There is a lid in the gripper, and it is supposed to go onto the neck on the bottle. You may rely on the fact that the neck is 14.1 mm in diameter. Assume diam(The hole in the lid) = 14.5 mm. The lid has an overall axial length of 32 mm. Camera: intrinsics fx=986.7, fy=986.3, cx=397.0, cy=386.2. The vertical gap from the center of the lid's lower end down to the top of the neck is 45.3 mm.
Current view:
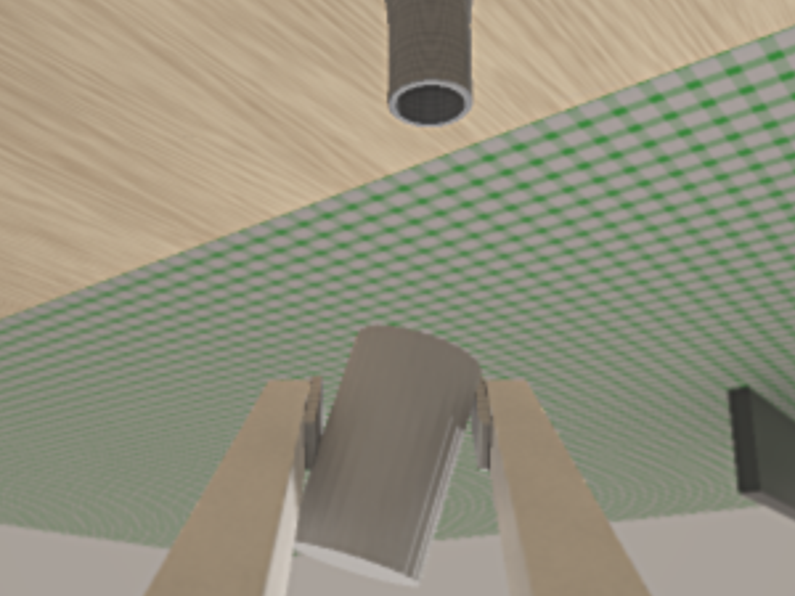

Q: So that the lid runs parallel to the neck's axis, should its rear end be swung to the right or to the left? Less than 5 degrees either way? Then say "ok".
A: right

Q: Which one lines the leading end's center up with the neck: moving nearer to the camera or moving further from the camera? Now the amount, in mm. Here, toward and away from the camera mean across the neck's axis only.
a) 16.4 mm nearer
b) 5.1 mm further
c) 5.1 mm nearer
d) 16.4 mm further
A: b

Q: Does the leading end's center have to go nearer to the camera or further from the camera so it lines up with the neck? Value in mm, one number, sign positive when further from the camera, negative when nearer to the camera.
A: 5.1

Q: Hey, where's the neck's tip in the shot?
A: [430, 105]

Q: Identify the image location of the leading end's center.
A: [419, 354]

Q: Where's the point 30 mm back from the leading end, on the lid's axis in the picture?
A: [356, 550]

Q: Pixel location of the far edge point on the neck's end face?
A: [430, 128]

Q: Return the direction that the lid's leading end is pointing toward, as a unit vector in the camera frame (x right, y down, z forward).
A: [0.29, -0.91, 0.29]

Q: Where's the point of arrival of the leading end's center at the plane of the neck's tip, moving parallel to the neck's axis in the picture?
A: [417, 87]

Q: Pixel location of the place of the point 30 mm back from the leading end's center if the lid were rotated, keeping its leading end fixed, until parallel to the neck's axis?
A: [420, 560]
